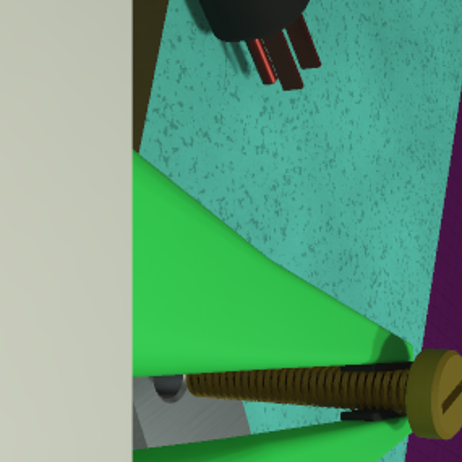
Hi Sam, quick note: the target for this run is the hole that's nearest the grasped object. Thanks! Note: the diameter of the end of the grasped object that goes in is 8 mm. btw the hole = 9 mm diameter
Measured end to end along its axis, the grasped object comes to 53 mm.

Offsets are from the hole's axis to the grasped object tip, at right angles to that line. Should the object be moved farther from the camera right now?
Yes
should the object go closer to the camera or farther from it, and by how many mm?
farther from the camera, 1.5 mm
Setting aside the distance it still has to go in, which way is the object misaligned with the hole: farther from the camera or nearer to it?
Nearer
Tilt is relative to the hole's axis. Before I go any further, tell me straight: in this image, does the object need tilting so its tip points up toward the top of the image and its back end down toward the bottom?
No
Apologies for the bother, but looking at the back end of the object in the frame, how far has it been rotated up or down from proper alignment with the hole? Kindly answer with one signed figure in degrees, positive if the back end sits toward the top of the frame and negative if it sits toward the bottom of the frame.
-3°
